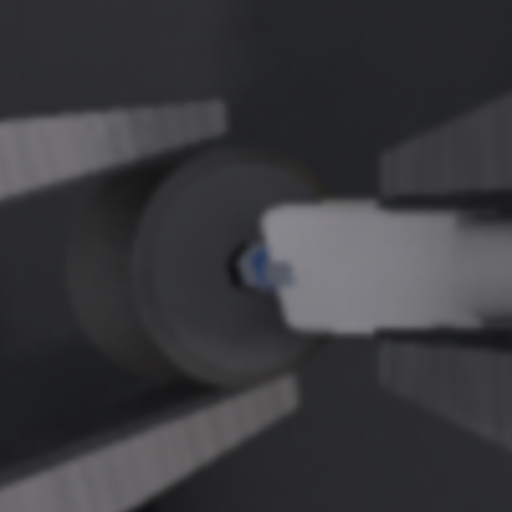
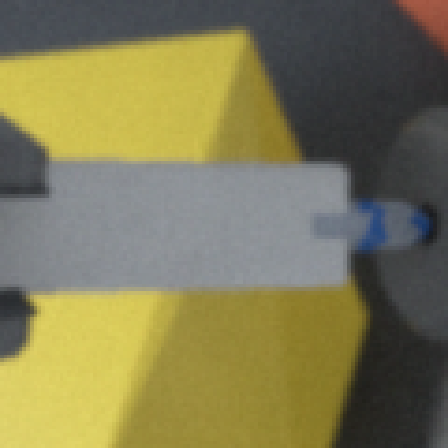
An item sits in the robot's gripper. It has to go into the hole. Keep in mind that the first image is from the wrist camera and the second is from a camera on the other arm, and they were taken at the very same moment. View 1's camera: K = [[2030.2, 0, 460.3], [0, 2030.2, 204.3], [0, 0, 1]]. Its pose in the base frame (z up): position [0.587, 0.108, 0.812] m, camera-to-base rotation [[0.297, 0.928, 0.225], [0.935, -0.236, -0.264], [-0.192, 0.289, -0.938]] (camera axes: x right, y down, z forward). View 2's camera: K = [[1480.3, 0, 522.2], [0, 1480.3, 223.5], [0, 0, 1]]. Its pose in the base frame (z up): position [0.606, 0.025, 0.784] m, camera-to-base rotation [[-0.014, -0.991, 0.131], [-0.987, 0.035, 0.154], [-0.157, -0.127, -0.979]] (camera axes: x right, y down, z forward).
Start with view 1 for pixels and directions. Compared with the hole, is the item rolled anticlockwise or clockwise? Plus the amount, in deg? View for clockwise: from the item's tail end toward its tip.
Can't tell exactly from this view: probably between 20° clockwise and 8° anticlockwise. I'd look again from closer, or from another side.
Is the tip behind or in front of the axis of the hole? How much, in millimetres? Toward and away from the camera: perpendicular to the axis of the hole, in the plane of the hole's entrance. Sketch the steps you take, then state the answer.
View 1: tip at (248, 266), hole at (248, 267)
View 2: tip at (425, 225), hole at (426, 224)
Let g be the gap along the axis, d the offset away from view 1's camera, and s the offset downward in view 1
s ≈ 0.0 mm
In view 1 it looks 0.0 mm out along the axis: 0.41 g + 0.91 d = 0.0
In view 2 it looks 0.1 mm out along the axis: 0.84 g + 0.52 d - 0.15 s = 0.1
Solving: g = 0.2 mm, d = -0.1 mm
So: 0.1 mm in front
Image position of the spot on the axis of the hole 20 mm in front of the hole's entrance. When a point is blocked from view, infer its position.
(370, 268)
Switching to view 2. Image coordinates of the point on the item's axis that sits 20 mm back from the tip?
(187, 225)
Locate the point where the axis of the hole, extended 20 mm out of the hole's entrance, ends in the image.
(188, 224)
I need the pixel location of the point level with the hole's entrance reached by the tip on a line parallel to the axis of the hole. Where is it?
(427, 225)
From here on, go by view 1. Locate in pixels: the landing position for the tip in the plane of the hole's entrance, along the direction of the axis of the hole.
(247, 266)
